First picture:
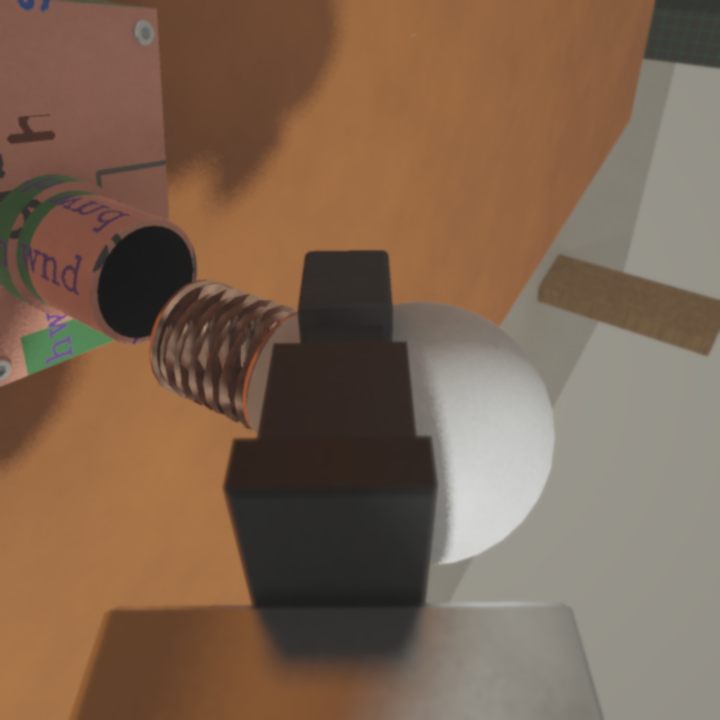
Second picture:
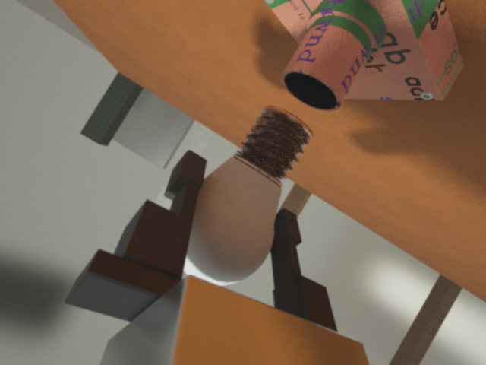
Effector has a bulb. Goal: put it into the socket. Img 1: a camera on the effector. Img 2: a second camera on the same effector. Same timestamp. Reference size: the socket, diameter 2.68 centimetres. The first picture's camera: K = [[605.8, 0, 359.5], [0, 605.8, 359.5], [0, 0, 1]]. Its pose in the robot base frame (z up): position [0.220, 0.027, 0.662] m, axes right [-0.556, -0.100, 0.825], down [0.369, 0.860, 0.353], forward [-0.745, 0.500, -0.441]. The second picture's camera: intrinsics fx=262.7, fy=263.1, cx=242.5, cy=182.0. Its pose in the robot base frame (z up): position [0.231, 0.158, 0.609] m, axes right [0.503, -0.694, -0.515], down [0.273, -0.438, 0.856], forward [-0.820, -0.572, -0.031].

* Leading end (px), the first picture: [192, 335]
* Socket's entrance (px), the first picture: [148, 283]
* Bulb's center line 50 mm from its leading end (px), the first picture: [397, 420]
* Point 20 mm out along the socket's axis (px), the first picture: [211, 311]
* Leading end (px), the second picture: [288, 121]
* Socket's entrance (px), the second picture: [309, 92]
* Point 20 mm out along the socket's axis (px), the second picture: [287, 129]
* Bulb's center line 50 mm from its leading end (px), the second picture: [226, 219]
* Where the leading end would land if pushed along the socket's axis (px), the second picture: [310, 85]
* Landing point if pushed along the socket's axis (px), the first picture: [134, 307]
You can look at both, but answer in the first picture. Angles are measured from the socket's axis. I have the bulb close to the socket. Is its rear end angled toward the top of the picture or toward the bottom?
Top
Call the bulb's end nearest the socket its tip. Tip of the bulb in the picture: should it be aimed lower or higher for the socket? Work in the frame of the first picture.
higher
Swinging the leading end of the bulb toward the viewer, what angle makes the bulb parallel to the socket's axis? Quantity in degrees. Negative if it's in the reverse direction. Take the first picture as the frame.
-2
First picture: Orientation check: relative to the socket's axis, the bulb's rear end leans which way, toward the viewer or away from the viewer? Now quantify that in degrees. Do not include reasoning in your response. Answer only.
Away, 2°
